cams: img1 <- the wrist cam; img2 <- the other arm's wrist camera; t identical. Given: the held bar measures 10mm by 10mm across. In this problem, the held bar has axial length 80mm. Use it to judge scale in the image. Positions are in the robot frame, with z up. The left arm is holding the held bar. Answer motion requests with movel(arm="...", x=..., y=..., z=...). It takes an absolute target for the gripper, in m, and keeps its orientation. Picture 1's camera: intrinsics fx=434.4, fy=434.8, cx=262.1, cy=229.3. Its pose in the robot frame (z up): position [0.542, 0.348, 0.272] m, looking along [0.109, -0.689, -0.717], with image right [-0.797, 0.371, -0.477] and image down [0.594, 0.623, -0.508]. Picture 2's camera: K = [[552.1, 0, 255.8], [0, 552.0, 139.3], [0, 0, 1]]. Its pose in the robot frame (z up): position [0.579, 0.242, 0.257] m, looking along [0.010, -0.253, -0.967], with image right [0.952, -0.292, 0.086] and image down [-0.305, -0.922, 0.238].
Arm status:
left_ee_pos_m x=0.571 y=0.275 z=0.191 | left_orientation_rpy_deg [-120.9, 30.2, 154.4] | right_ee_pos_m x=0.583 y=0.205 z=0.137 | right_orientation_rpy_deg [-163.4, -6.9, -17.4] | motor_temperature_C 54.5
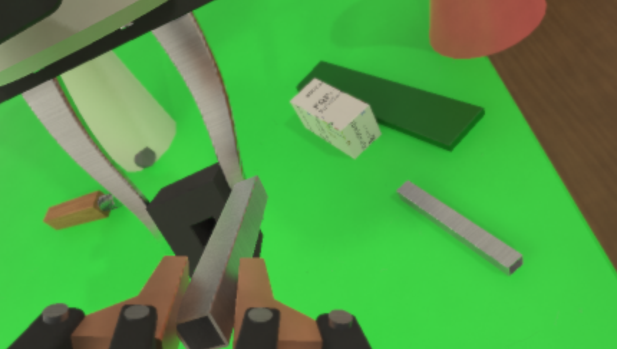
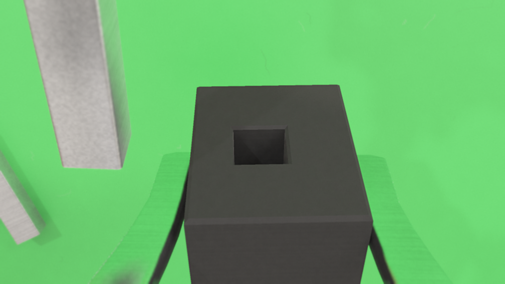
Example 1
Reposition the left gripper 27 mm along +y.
movel(arm="left", x=0.571, y=0.302, z=0.191)
